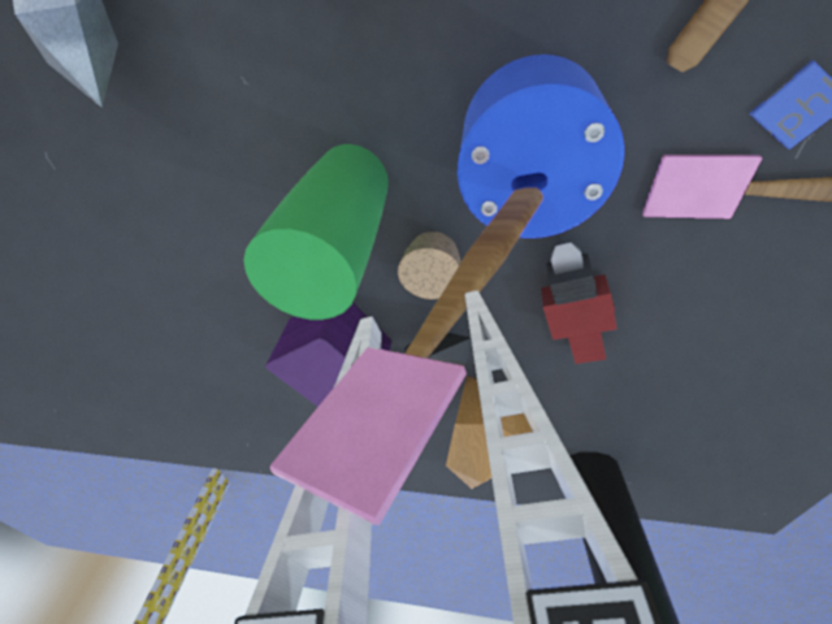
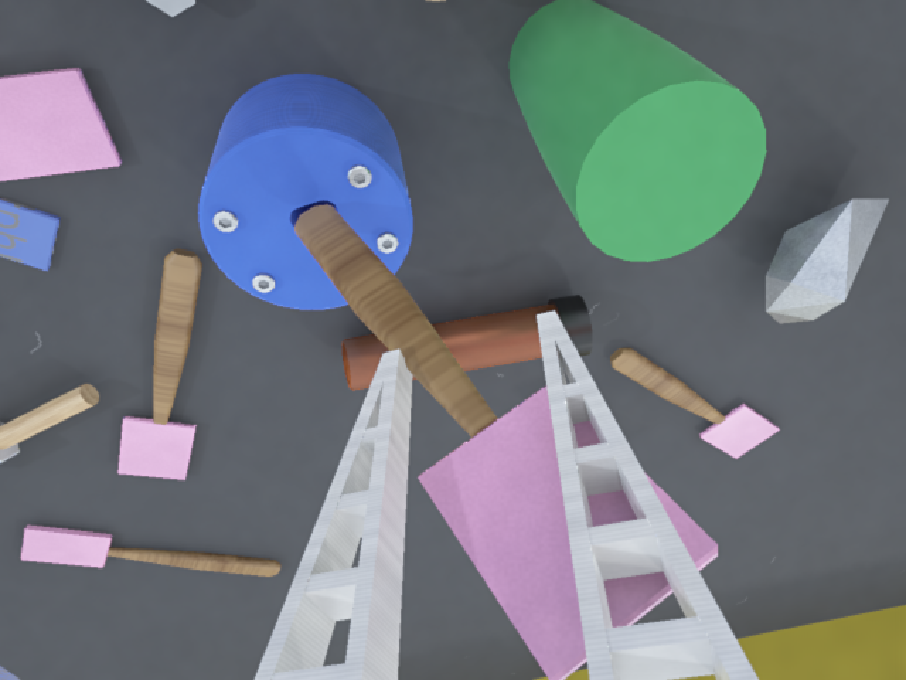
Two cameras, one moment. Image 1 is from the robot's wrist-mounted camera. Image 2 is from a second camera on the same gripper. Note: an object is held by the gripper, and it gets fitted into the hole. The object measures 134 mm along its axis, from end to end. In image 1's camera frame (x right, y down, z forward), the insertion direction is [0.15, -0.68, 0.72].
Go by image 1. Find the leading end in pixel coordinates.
(530, 192)
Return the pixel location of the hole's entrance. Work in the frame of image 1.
(529, 183)
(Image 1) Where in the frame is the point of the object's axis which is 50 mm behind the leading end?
(480, 263)
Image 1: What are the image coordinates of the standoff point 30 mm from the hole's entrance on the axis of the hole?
(534, 223)
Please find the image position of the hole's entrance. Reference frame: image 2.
(314, 216)
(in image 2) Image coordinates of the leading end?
(311, 215)
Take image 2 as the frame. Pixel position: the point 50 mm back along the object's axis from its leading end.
(384, 305)
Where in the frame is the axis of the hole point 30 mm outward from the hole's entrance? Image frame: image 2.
(312, 275)
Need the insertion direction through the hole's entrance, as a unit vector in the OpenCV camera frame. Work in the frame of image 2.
[-0.15, -0.66, 0.74]
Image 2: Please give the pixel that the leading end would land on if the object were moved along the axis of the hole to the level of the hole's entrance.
(311, 209)
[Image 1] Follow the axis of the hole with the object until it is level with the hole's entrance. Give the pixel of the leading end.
(529, 188)
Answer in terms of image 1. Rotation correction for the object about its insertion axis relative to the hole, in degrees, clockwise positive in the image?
+3
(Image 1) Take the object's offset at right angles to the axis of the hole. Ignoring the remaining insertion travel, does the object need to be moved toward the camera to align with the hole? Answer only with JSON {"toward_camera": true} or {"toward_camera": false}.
{"toward_camera": true}
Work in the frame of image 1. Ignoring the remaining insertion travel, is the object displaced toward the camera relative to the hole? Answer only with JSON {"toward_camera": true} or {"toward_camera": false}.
{"toward_camera": false}
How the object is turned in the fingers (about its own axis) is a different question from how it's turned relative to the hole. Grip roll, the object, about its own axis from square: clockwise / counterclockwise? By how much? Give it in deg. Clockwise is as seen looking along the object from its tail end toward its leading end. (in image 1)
clockwise, 2°
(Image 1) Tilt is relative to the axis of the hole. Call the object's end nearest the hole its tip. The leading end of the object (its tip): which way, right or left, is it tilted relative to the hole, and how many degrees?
Right, 21°
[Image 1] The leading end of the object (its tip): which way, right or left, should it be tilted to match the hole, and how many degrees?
Left, 21°
